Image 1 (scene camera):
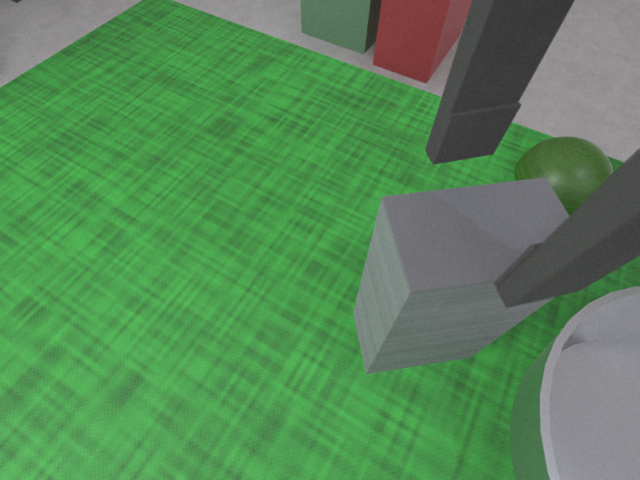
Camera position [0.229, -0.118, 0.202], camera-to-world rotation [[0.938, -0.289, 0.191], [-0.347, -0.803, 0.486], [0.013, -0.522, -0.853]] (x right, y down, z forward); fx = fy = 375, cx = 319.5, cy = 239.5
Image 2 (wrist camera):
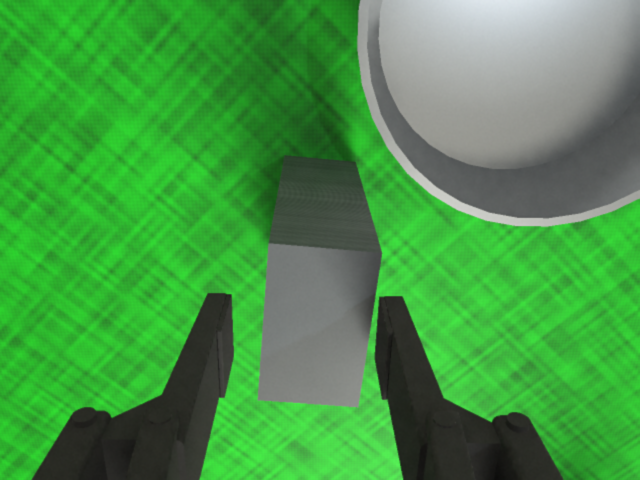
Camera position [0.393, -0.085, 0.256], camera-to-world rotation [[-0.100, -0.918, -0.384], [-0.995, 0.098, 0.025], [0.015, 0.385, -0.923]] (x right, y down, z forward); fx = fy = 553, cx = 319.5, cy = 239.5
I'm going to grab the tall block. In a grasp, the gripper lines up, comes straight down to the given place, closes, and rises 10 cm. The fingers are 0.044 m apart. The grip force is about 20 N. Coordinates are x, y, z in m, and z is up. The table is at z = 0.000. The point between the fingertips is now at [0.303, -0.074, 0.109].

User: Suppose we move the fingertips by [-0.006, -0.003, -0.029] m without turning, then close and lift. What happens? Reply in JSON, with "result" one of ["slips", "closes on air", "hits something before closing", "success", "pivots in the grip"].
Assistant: {"result": "success"}

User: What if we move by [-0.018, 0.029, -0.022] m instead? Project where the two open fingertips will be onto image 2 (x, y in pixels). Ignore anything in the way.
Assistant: [169, 342] and [293, 344]

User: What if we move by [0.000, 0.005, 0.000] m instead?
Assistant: [218, 326] and [361, 328]

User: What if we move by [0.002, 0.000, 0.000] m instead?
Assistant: [232, 319] and [376, 322]

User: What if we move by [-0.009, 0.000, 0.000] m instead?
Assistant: [237, 351] and [378, 353]

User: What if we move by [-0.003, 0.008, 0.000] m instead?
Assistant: [207, 336] and [349, 338]

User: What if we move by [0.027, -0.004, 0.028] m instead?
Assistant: [215, 289] and [398, 292]
